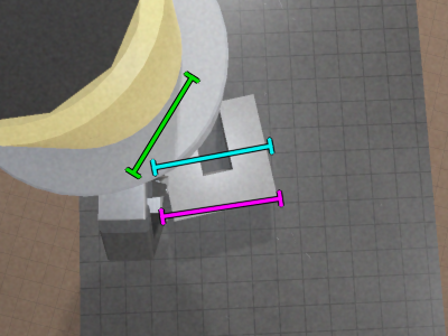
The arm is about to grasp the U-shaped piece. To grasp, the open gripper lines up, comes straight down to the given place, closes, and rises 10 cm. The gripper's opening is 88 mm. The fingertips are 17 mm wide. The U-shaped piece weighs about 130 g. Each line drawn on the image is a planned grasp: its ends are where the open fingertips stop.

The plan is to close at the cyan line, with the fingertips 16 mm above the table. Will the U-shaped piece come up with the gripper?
Yes.
